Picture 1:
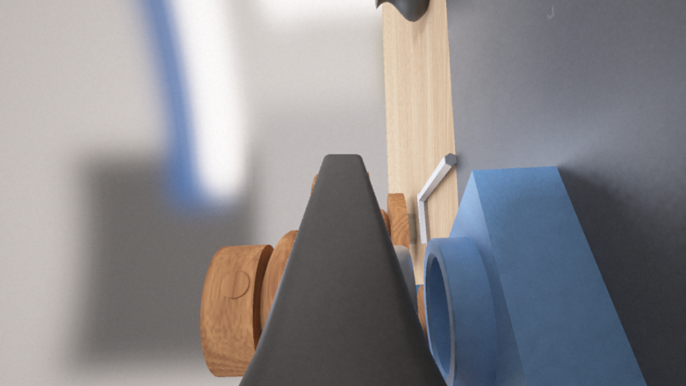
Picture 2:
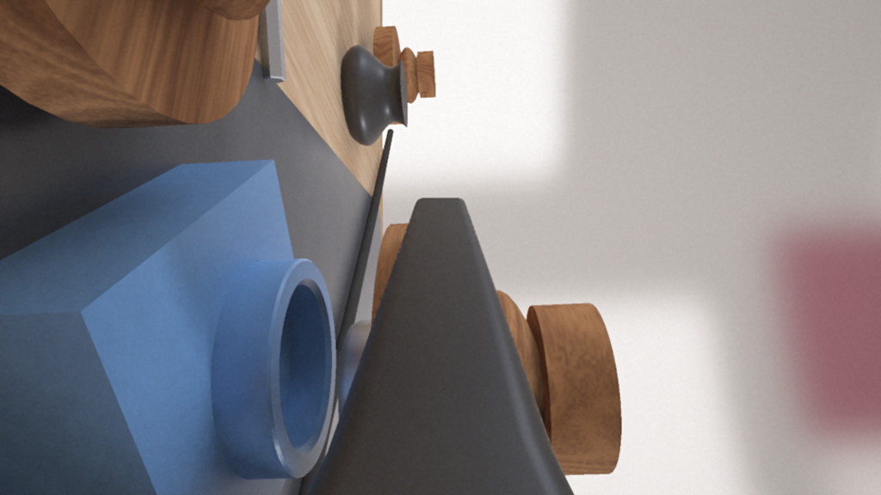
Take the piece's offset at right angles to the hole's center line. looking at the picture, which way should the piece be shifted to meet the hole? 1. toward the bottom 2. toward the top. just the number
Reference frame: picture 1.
1
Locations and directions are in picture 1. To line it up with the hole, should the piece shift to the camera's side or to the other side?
the other side
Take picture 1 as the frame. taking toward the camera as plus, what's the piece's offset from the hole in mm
+6.7 mm
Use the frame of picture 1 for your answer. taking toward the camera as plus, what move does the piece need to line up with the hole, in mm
-6.7 mm
